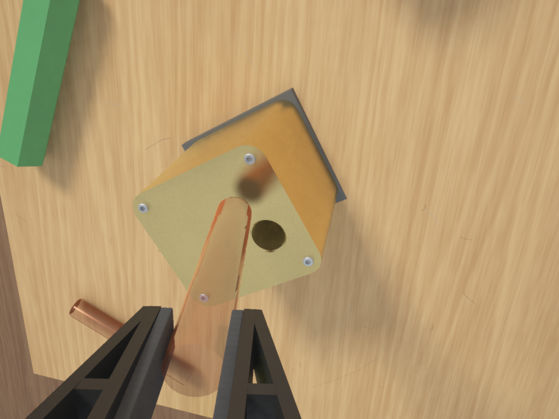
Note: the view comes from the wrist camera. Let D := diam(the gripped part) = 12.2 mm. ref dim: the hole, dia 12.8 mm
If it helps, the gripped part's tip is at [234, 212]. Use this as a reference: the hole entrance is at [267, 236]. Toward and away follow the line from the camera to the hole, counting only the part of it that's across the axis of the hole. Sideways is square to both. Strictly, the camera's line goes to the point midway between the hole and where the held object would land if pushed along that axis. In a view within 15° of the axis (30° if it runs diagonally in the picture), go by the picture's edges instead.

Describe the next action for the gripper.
Tilt the gripped part's tail end 7° left and 11° to the far side, pivoting on its tip. Shift the gripped part 0.0146 m right and 0.0080 m to the far side. Then slide it straight in.

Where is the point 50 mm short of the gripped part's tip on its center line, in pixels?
[215, 285]

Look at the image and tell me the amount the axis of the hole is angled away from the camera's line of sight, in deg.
33°

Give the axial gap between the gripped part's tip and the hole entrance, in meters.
0.0090 m

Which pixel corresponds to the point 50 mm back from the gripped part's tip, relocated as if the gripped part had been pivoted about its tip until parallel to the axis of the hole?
[178, 300]

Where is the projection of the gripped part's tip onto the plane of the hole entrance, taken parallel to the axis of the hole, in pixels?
[241, 201]
